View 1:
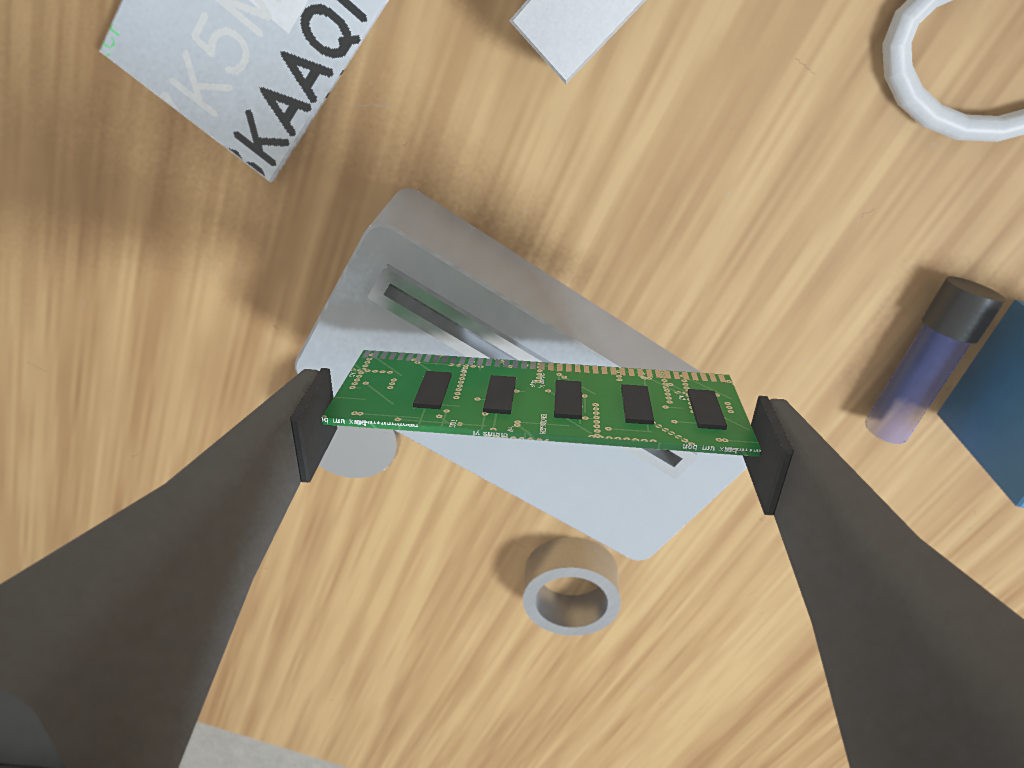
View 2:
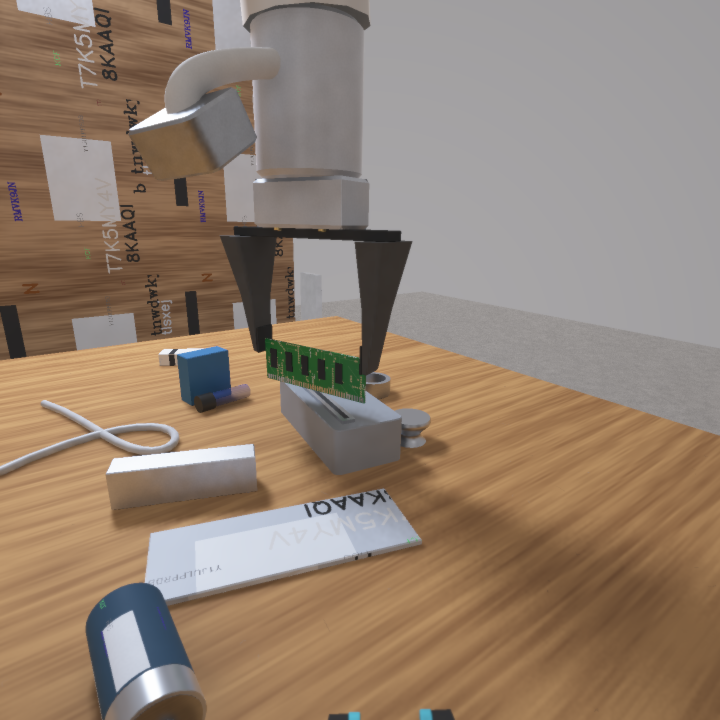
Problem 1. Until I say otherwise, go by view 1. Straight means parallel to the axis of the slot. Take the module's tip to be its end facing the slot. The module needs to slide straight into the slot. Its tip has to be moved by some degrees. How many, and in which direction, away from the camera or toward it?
2 degrees, toward the camera.
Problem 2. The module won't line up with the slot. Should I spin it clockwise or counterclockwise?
Spin it 31° clockwise.
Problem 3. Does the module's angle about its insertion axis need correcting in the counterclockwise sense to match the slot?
No.
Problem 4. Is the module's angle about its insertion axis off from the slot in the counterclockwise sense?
Yes.
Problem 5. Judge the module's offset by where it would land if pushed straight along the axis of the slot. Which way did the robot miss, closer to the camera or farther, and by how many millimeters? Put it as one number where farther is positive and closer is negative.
-8 mm
